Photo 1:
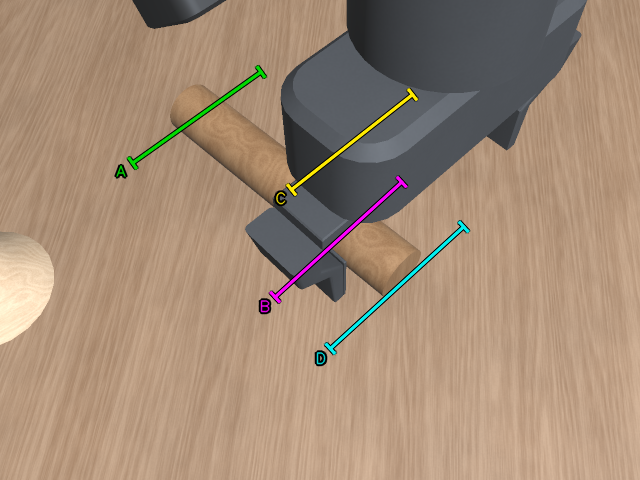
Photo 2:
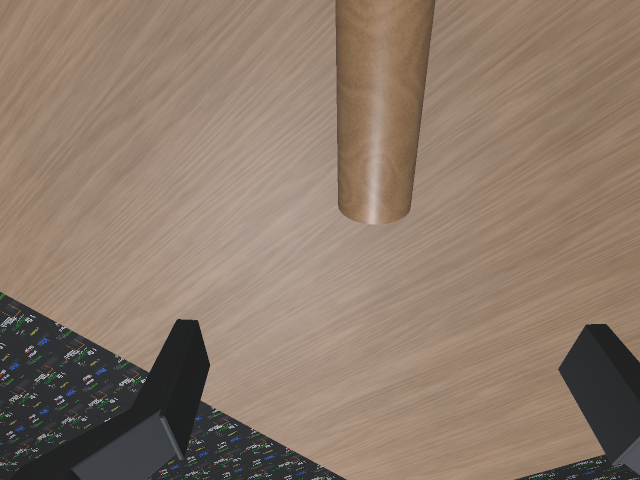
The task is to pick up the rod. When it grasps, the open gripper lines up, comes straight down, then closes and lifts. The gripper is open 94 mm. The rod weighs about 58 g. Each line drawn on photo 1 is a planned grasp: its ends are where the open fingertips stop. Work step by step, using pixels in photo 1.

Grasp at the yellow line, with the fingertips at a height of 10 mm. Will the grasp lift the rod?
Open fingertips: [291, 189] and [412, 94]
Way in: a finger hits the rod at [301, 179].
Answer: No
